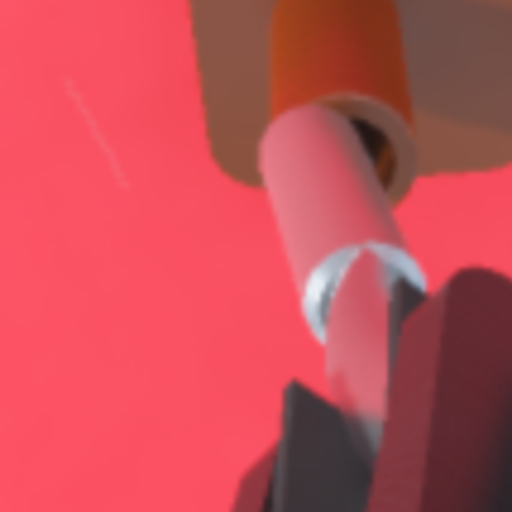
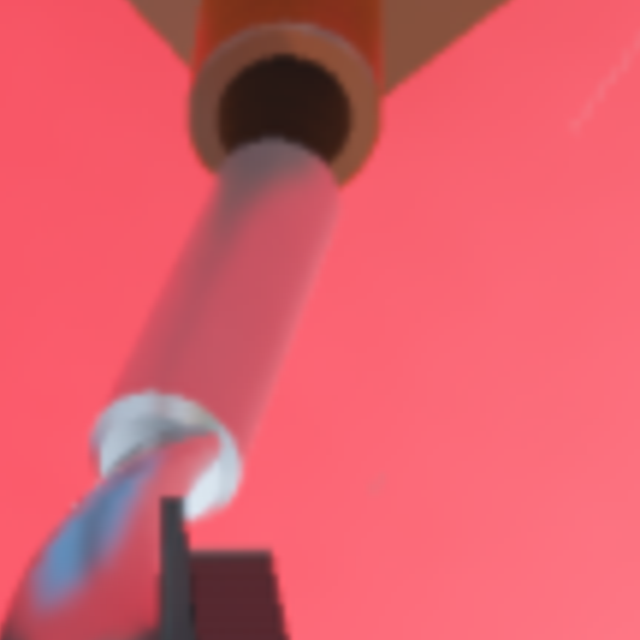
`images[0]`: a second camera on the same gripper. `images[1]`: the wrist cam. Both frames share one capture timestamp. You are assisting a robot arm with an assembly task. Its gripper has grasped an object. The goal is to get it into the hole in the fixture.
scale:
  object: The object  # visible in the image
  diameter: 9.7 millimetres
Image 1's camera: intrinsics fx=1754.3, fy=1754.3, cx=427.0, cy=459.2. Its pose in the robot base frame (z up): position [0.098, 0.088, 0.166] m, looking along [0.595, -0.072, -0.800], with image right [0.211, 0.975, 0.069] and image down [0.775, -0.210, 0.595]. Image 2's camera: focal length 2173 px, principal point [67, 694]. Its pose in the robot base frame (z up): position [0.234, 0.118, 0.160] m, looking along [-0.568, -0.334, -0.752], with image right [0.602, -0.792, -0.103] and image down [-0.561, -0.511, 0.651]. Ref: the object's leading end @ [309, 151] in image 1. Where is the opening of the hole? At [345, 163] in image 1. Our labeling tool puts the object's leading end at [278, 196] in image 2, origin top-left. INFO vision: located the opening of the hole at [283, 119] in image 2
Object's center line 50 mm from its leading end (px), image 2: [102, 600]
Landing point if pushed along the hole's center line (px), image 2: [279, 176]
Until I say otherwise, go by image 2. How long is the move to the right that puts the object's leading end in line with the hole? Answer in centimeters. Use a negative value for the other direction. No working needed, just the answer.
0.01
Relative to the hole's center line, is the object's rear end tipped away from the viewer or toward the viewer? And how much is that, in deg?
Toward, 0.3°
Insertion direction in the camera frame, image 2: [0.10, -0.65, 0.75]
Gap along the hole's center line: 0.31 cm
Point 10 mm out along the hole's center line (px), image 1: [348, 213]
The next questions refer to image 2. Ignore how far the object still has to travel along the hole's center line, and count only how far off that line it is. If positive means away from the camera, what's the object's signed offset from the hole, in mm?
+4.6 mm
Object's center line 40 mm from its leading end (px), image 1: [375, 324]
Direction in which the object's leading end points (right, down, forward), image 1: [-0.18, -0.48, 0.86]
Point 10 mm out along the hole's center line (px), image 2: [279, 184]
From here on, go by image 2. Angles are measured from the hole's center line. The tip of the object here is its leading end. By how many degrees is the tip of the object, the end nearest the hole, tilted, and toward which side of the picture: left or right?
9.9° to the right
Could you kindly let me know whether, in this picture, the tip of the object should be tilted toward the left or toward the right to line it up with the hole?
The tip should be tilted toward the left.
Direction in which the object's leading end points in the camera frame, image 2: [0.27, -0.63, 0.73]
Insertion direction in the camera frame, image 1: [-0.07, -0.60, 0.80]
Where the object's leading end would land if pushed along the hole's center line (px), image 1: [308, 137]
